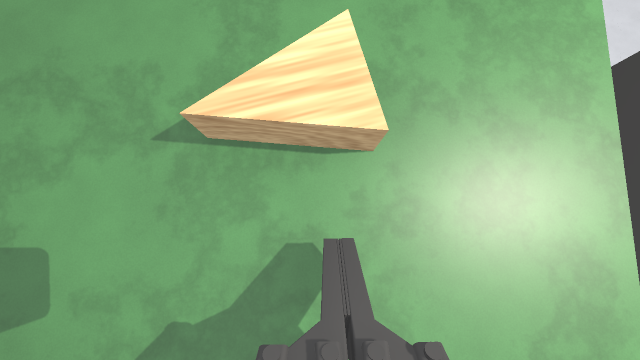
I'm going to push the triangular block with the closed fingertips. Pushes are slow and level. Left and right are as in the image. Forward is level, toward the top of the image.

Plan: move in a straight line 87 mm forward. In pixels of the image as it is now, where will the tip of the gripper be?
(336, 65)

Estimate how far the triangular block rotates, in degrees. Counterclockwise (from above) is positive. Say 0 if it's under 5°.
55

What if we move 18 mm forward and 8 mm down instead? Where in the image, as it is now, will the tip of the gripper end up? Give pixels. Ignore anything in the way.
(335, 212)

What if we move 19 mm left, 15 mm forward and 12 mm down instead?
(294, 218)
